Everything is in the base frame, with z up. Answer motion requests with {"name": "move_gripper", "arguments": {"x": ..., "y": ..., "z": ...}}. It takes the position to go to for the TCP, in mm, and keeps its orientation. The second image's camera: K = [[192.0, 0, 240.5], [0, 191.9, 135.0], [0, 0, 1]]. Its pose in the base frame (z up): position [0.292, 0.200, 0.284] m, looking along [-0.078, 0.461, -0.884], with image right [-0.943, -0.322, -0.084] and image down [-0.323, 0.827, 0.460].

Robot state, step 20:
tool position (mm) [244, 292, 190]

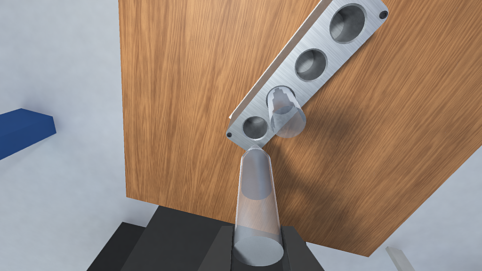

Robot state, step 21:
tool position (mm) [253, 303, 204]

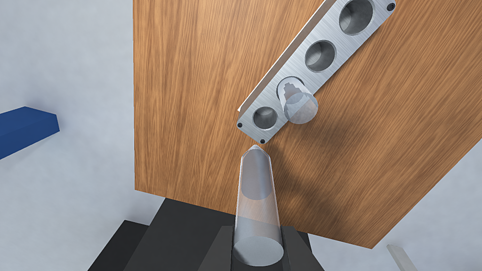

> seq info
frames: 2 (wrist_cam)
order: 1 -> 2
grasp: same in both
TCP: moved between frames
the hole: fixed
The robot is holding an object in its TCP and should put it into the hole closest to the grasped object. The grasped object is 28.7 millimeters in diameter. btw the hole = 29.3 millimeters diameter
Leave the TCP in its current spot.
{"name": "move_gripper", "arguments": {"x": 253, "y": 303, "z": 204}}

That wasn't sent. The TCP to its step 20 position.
{"name": "move_gripper", "arguments": {"x": 244, "y": 292, "z": 190}}
